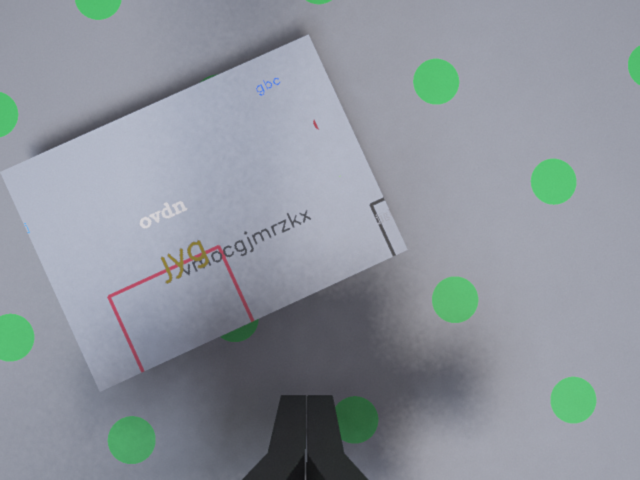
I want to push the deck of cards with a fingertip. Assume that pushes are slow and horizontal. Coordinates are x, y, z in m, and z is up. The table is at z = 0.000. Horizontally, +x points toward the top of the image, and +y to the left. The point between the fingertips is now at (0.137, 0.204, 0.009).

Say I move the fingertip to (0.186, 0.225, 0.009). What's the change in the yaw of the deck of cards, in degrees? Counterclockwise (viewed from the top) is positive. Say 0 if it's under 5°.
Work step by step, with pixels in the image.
The push goes from (306, 425) to (233, 253).
In the image, it goes mostly up.
The center of mass is at (211, 213).
The push's line passes through the center of mass.
Pushing up, through the center of mass, slides it with almost no turn.
Answer: 0
